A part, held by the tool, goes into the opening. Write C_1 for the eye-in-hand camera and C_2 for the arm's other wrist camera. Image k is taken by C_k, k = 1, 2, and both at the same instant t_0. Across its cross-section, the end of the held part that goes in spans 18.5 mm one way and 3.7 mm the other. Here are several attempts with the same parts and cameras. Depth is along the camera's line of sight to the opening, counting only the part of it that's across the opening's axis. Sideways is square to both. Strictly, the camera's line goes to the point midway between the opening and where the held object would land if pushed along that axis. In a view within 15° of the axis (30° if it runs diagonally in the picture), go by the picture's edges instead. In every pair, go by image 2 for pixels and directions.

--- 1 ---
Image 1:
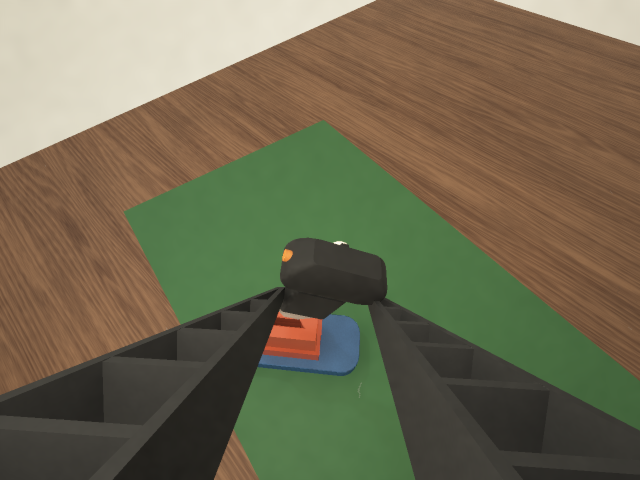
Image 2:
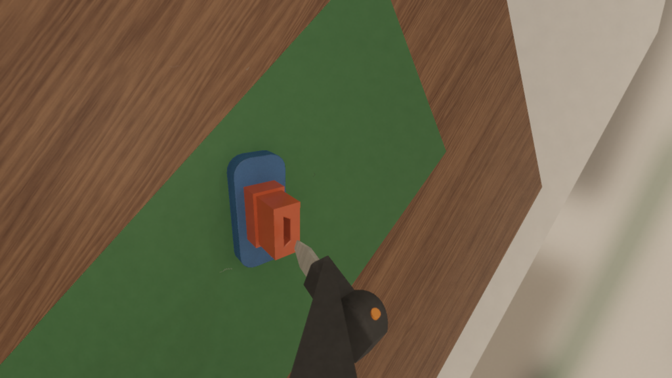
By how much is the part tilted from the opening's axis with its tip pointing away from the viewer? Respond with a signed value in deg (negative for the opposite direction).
-18
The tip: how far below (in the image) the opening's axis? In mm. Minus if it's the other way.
2
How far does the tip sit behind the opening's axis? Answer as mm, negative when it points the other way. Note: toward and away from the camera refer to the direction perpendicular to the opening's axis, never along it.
2
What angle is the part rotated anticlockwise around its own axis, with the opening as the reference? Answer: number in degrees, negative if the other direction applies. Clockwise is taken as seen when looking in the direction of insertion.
2
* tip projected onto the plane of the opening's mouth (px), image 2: (287, 236)
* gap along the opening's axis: 10 mm

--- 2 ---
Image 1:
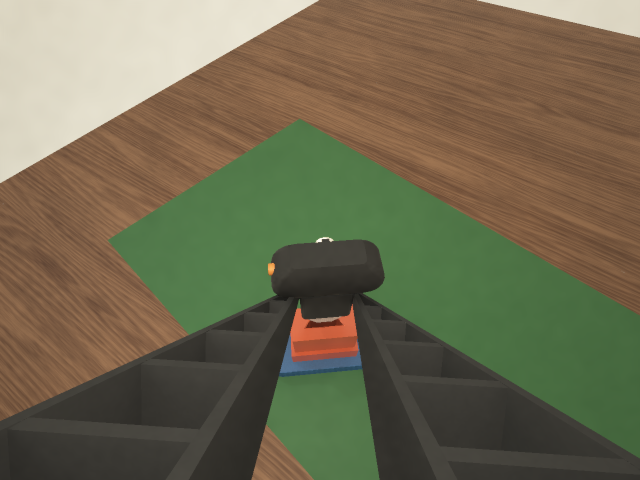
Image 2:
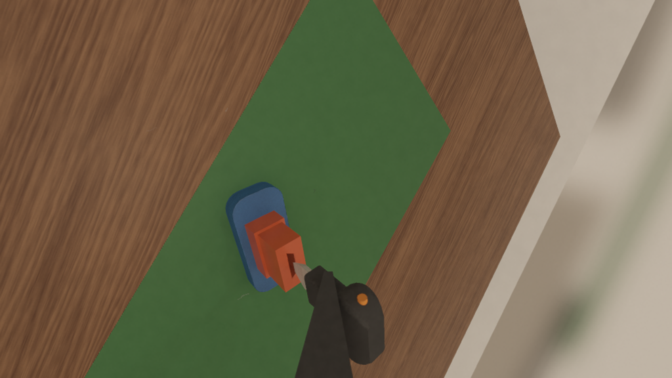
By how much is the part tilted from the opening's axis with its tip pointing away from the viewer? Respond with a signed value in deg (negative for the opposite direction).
0
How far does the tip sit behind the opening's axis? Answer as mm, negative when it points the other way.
0
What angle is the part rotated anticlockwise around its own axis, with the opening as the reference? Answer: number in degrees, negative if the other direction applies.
0
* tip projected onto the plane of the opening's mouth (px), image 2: (293, 264)
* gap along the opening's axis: 2 mm

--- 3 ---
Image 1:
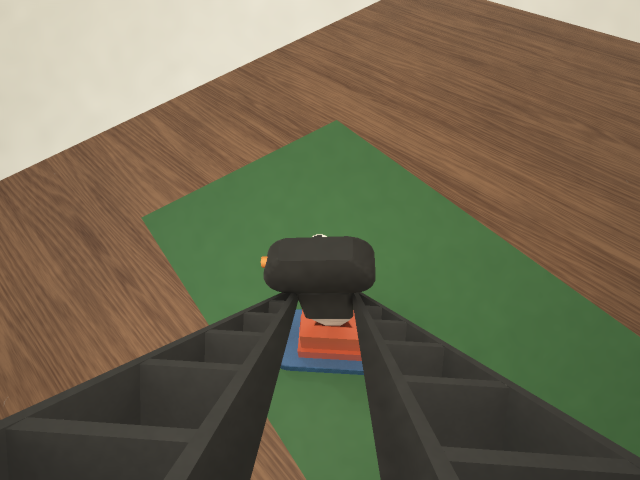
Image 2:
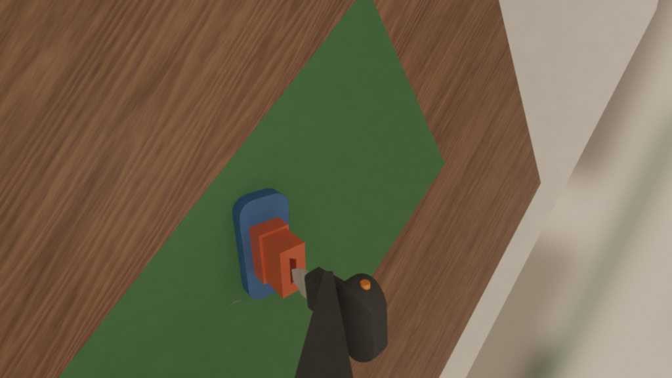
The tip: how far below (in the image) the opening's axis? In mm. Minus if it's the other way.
2
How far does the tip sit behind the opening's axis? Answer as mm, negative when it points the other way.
-1
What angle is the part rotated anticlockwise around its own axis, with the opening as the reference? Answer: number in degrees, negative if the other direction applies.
0
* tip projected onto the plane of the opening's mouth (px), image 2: (290, 272)
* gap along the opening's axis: 3 mm

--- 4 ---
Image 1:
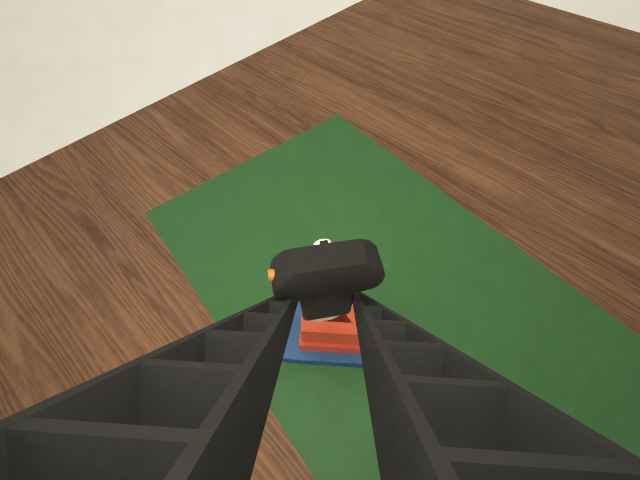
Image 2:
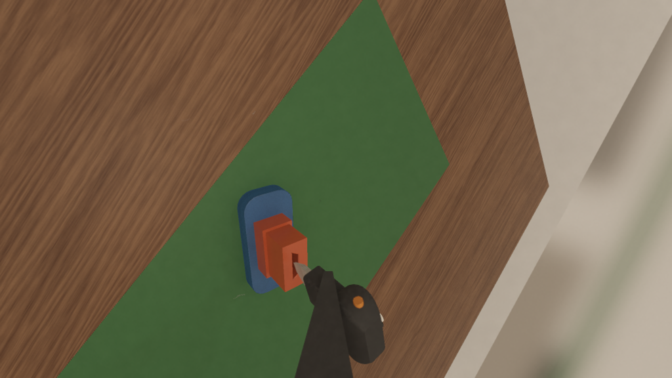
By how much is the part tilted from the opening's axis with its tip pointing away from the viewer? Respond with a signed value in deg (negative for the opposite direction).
0
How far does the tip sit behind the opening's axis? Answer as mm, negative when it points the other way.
-6
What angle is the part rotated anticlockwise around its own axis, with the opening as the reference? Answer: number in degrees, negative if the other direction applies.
13
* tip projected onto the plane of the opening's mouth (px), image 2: (290, 261)
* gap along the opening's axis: 6 mm

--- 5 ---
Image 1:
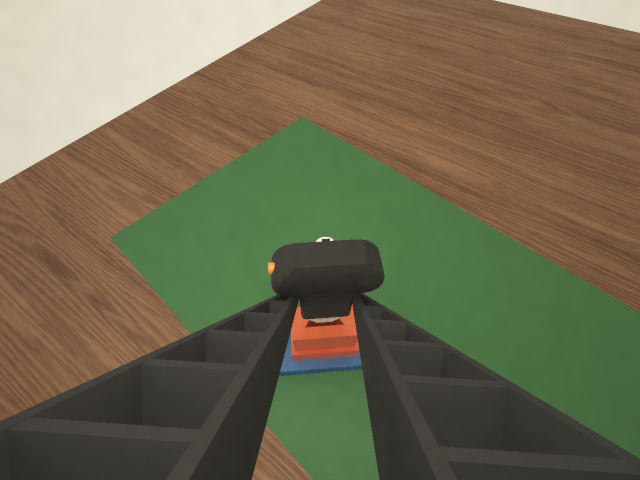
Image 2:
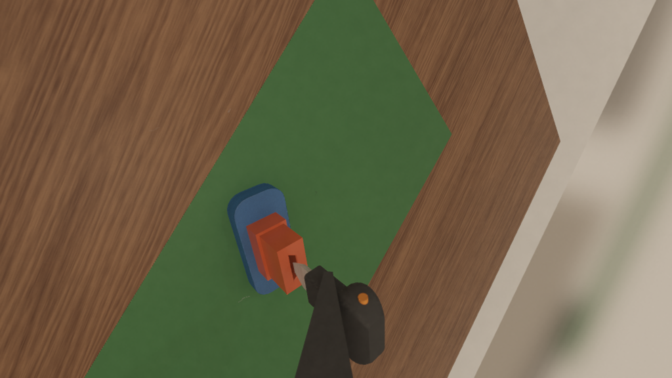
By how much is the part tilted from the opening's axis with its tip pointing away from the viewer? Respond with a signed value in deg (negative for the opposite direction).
-1
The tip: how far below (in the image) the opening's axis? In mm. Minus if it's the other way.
0
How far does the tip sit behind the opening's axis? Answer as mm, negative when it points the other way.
0
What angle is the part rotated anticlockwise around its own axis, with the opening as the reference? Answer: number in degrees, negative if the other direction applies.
0
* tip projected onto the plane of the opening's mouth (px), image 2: (294, 266)
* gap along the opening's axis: 0 mm

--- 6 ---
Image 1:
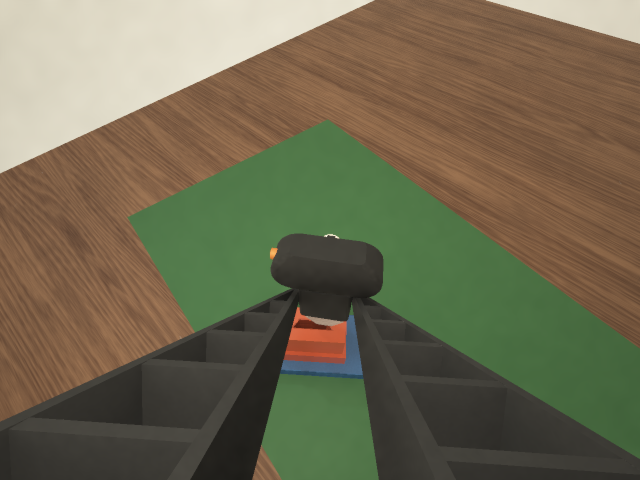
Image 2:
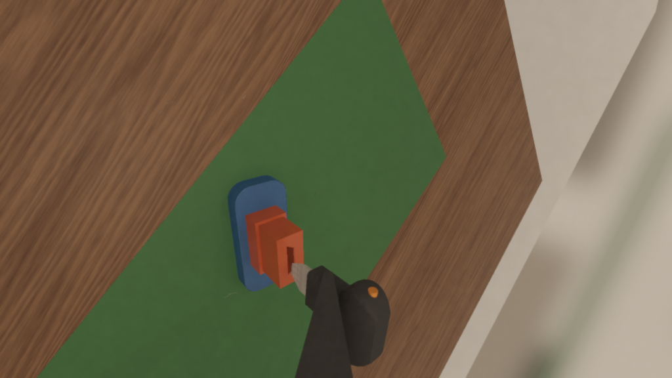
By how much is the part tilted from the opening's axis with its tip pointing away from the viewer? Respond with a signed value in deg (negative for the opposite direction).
-2
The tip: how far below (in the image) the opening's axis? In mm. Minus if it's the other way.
3
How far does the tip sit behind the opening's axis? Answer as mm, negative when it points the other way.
5
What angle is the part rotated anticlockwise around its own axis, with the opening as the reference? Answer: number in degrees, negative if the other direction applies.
-6
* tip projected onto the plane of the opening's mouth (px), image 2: (292, 267)
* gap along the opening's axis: 0 mm
